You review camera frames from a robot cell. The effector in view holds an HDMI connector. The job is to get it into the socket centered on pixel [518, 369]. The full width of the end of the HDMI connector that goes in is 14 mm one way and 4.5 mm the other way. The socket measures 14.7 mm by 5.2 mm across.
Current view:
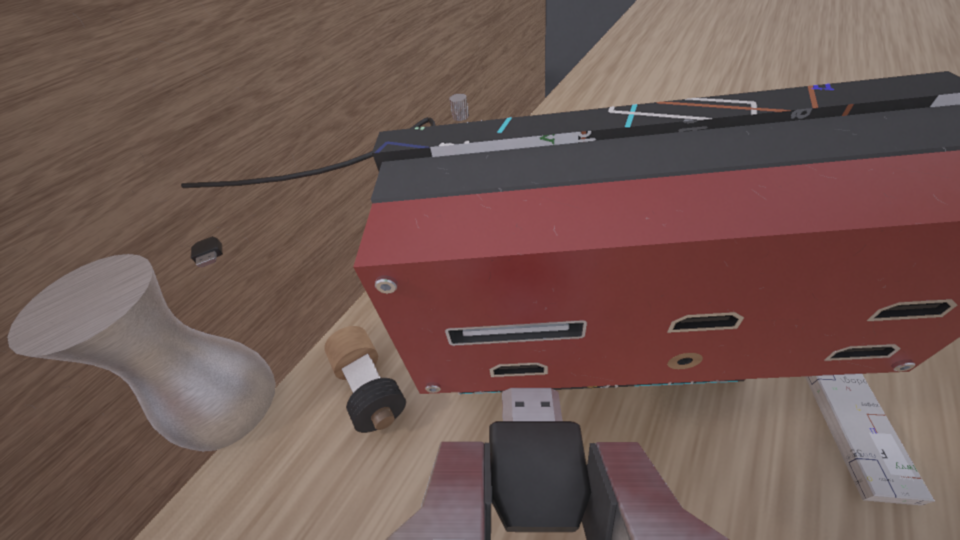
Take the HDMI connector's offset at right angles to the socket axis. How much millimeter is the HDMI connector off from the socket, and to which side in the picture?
2.7 mm to the right

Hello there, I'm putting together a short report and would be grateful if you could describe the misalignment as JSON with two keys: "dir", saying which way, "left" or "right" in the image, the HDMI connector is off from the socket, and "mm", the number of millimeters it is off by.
{"dir": "right", "mm": 2.7}

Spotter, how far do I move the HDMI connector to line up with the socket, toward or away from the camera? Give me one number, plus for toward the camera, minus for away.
-9.4 mm

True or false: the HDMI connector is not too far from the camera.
True

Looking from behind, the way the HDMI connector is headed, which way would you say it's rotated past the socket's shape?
Clockwise.

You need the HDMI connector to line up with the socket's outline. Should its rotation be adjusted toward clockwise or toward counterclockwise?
It should be adjusted toward counterclockwise.
